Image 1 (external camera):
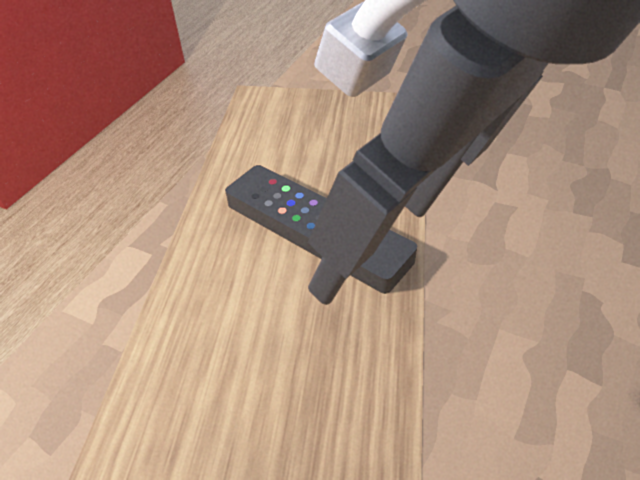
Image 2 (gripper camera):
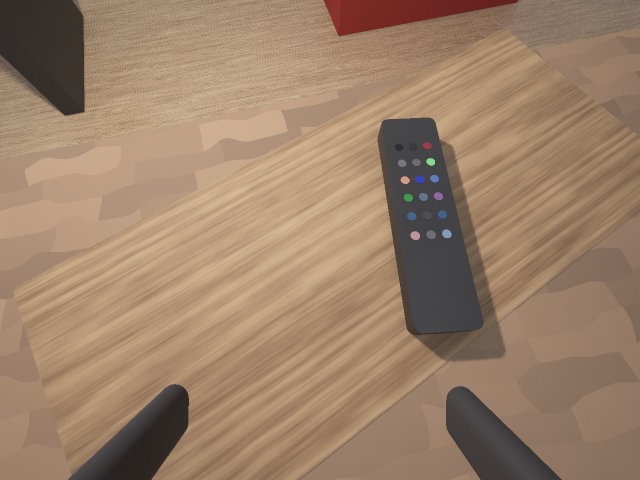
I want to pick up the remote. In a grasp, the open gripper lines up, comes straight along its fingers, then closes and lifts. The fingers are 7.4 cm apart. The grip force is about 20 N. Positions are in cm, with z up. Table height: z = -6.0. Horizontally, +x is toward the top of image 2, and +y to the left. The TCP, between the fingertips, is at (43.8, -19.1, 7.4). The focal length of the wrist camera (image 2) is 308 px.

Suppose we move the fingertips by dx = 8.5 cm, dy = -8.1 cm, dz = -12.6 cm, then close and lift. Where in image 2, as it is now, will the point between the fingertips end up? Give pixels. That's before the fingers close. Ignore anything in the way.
(423, 258)

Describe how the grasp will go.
It's held firmly, and lifts cleanly.
